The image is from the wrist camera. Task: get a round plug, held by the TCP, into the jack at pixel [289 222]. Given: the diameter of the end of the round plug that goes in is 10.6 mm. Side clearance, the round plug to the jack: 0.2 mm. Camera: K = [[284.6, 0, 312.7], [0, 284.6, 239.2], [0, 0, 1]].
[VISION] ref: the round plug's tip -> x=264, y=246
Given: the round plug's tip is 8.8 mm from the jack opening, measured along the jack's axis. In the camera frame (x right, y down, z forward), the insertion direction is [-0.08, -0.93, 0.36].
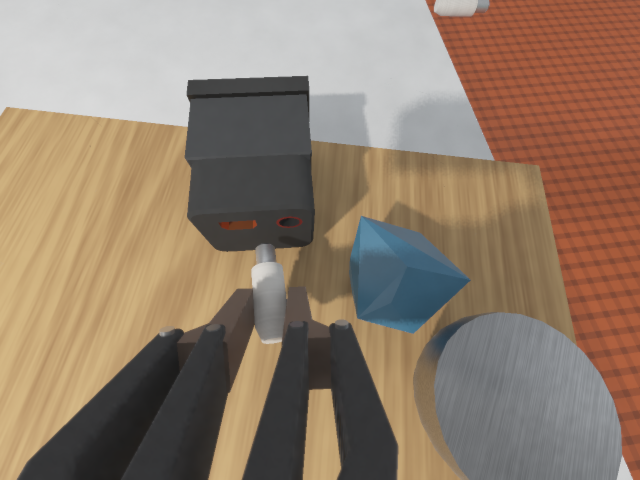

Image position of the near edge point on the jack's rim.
x=289, y=217

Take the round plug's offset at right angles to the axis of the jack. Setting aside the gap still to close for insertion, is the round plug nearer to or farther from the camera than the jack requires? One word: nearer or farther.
farther

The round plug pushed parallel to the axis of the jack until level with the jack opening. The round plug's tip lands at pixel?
x=264, y=231

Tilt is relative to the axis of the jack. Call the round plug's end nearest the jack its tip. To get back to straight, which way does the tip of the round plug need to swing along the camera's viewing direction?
Toward the camera

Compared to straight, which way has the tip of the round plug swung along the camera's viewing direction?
Away from the camera

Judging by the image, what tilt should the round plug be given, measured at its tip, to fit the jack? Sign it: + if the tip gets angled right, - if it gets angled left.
4°

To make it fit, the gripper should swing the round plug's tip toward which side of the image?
Right

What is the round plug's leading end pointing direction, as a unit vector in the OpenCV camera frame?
[-0.17, -0.85, 0.50]

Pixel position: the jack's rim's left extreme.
x=278, y=222

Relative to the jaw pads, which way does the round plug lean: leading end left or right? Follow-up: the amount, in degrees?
7° left

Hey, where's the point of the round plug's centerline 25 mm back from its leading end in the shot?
x=269, y=288
